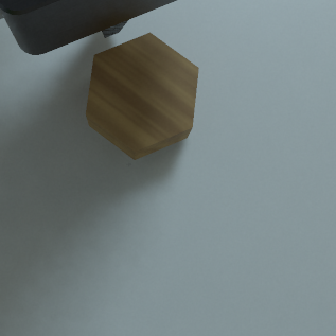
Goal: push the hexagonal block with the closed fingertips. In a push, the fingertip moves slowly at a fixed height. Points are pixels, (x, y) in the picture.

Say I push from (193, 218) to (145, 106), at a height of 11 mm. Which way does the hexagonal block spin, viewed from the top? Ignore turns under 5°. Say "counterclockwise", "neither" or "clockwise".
neither
